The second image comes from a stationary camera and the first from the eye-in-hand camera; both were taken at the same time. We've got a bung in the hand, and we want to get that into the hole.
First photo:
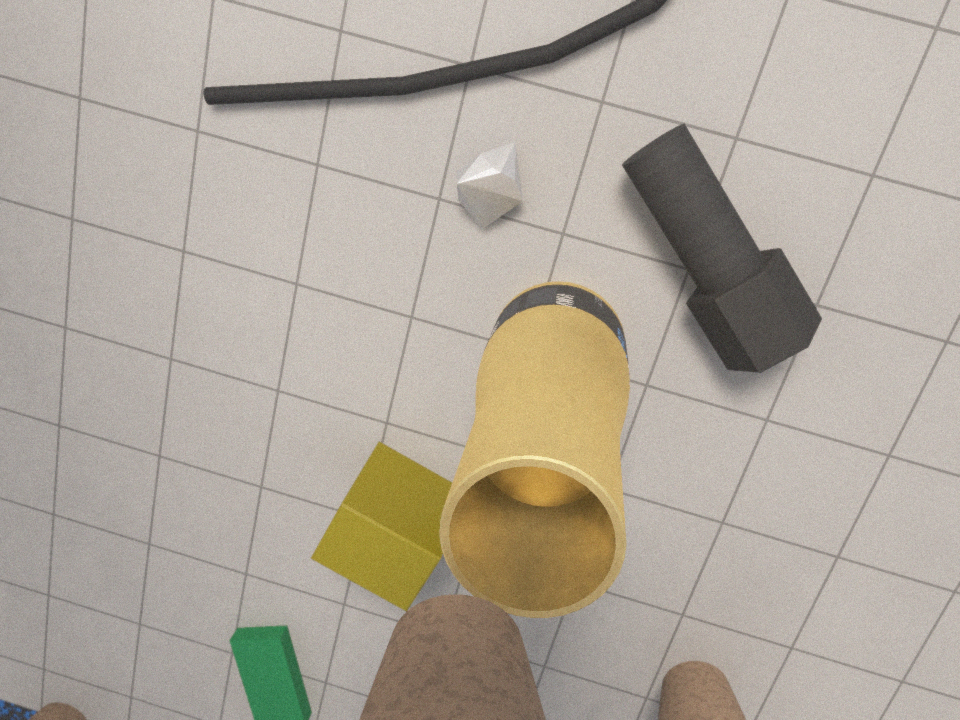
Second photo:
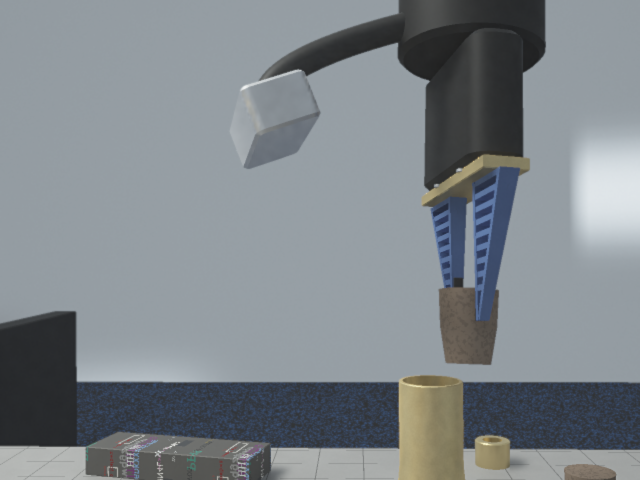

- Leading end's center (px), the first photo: (456, 646)
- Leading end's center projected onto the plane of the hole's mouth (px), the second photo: (468, 383)
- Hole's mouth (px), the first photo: (531, 541)
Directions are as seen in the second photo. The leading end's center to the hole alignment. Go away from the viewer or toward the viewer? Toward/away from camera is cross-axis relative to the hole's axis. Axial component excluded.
Away
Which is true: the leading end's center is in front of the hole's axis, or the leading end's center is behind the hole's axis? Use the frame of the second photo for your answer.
In front
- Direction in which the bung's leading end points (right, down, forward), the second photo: [-0.04, 0.99, -0.15]
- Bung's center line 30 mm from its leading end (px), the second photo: (468, 301)
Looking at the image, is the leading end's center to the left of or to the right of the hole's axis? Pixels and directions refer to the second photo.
Right
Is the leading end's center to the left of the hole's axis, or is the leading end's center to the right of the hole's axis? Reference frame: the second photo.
Right
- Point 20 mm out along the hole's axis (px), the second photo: (430, 340)
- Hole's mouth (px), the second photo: (430, 380)
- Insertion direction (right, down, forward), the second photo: [0.01, 1.00, -0.01]
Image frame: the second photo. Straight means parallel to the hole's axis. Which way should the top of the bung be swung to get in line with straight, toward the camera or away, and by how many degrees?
Toward the camera, 9°
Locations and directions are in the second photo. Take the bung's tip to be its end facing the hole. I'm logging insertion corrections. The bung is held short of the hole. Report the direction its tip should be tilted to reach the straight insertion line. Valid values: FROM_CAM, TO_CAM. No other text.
FROM_CAM
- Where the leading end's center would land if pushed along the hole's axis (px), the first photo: (465, 610)
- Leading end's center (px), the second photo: (468, 363)
